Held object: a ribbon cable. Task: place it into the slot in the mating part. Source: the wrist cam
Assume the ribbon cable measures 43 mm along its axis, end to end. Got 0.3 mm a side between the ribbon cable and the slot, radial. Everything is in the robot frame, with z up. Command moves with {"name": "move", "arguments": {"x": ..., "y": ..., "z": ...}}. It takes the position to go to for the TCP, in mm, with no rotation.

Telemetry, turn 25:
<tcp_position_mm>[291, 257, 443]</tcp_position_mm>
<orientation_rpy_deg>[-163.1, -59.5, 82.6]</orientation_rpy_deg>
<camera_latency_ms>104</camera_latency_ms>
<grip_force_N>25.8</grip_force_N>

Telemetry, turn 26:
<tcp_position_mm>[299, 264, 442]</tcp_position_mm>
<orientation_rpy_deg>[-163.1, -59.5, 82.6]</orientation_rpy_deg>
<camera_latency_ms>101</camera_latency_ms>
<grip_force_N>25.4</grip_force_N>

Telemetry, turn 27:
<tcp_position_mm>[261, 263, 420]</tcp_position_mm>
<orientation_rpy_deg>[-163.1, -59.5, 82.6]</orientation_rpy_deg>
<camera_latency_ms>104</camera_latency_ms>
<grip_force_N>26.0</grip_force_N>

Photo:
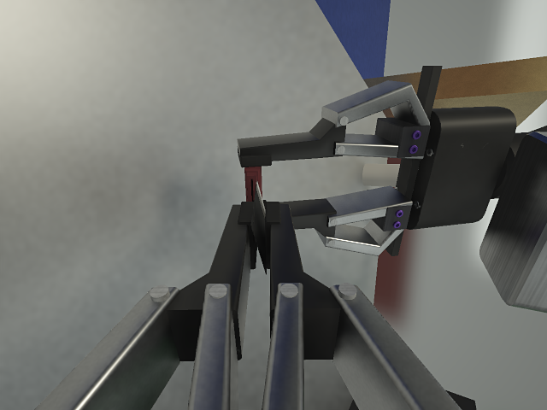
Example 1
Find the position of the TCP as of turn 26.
[299, 264, 442]
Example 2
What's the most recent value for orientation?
[-163.1, -59.5, 82.6]
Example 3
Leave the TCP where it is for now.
{"name": "move", "arguments": {"x": 261, "y": 263, "z": 420}}
